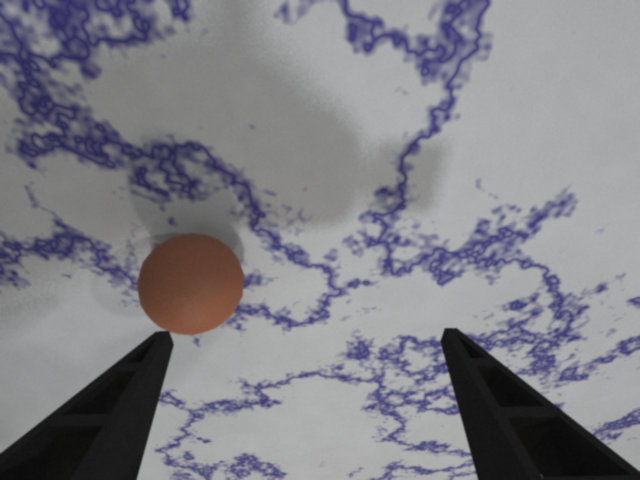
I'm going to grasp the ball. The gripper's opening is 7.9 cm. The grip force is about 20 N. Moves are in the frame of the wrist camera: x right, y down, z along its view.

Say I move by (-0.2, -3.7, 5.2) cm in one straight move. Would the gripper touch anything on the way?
Yes.

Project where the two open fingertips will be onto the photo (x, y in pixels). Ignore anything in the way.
(218, 219) and (397, 219)

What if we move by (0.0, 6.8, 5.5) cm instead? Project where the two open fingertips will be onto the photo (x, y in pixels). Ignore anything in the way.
(224, 455) and (399, 451)

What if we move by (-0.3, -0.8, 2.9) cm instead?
(198, 294) and (408, 292)

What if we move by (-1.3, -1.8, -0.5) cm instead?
(115, 278) and (401, 277)

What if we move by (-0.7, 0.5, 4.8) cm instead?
(203, 318) and (388, 316)

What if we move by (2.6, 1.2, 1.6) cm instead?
(270, 361) and (503, 358)

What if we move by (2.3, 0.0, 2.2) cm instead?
(263, 320) and (485, 318)

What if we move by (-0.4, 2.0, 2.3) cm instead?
(189, 376) and (409, 372)
